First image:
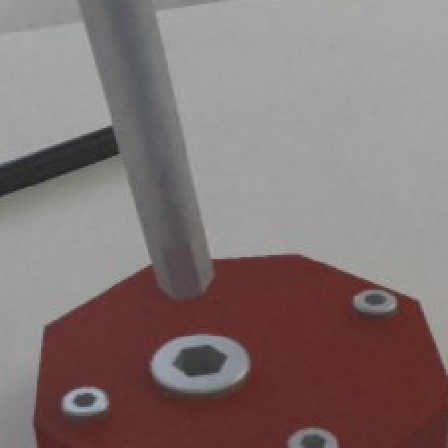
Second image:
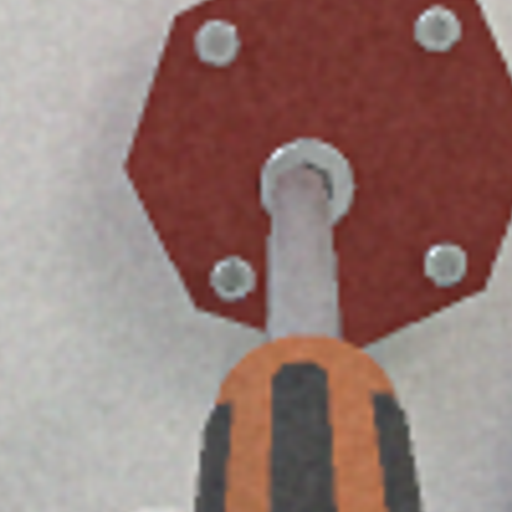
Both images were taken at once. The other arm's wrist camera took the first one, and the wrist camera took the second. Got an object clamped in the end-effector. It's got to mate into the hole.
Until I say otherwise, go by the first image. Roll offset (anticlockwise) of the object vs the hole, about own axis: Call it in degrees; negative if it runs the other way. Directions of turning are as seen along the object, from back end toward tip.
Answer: -5
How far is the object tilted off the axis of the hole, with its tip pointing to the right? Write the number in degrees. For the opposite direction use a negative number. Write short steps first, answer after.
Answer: Tip at x=187, y=283
30 mm back along its center line: x=139, y=97
If it were straight, that would be at x=172, y=74
The difference has a component of 33.5 px to the left
At about 8.15 px/mm, that's 33.5 / 8.15 = 4.1 mm
Its back end leans asin(4.1 / 30) = 8° that way, so its tip points to the right
Final answer: 8
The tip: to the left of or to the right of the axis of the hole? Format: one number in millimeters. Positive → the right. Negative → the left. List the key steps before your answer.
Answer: Tip at x=187, y=283, hole at x=199, y=360
Gap along the axis ≈ 11.9 mm
Pushed straight in, it lands at x=191, y=352
Its miss has a component of 7.1 px to the left
Scale that way ≈ 6.69 px/mm
Offset = 7.1 / 6.69 = 1.1 mm
Final answer: -1.1
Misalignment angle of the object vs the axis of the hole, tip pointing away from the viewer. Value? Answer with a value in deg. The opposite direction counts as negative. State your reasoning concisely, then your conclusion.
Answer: If it were straight, the object would be seen about 59° from end-on
It's seen about 50° from end-on
Its back end leans 59 - 50 = 9° toward the viewer, so its tip points away from the viewer
Final answer: 9
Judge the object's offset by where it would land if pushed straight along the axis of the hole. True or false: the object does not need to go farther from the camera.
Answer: True
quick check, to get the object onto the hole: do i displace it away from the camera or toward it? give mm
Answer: toward the camera, 2.4 mm
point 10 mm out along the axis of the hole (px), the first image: x=195, y=303
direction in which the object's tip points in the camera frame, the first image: [0.18, 0.62, 0.76]
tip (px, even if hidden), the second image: x=299, y=188
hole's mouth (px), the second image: x=307, y=187
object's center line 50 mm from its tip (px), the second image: x=304, y=353
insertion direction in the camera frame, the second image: [-0.03, -0.17, 0.99]
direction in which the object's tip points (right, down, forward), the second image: [0.02, -0.37, 0.93]
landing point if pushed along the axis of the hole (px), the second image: x=294, y=177
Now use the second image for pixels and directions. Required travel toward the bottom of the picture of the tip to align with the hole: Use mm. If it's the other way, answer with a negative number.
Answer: 1.7
